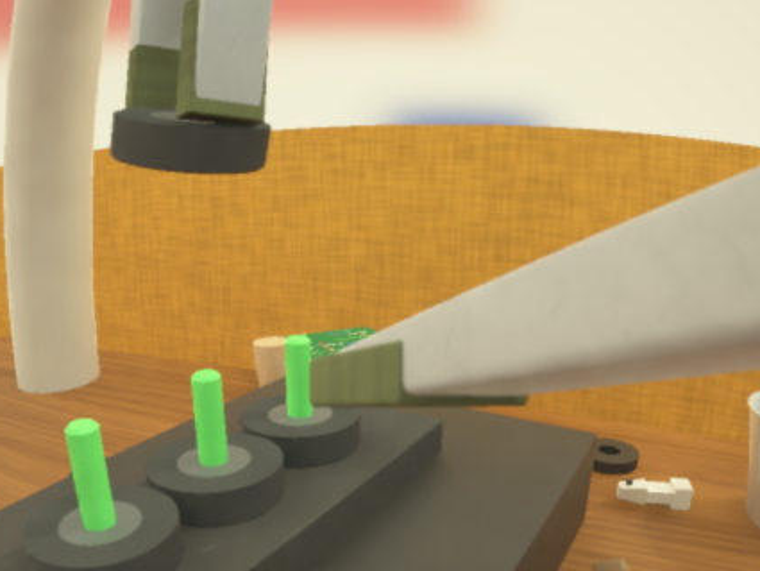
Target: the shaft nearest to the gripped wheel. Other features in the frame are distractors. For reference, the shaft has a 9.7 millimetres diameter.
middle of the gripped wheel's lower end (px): (187, 158)
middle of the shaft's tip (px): (205, 373)
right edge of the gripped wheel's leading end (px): (264, 165)
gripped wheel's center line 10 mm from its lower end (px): (191, 126)
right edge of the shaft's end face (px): (216, 372)
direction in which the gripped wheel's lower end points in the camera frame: [-0.18, 0.85, 0.49]
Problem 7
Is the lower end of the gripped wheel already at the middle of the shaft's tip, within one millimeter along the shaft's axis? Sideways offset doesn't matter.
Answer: no
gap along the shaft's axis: 67.5 mm
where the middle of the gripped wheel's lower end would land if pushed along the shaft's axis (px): (200, 374)
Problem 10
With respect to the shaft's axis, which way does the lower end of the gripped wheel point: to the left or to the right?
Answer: left
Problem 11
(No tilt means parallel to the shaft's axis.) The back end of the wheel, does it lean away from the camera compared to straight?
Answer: No
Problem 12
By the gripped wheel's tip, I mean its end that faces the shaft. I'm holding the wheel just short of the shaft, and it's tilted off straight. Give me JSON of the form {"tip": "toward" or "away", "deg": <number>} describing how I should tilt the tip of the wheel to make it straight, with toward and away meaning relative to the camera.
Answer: {"tip": "toward", "deg": 11}
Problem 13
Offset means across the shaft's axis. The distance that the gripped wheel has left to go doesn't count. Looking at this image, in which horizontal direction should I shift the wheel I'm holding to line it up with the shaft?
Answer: To the right.
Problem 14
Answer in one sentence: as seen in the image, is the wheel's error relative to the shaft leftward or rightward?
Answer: Its error is leftward.
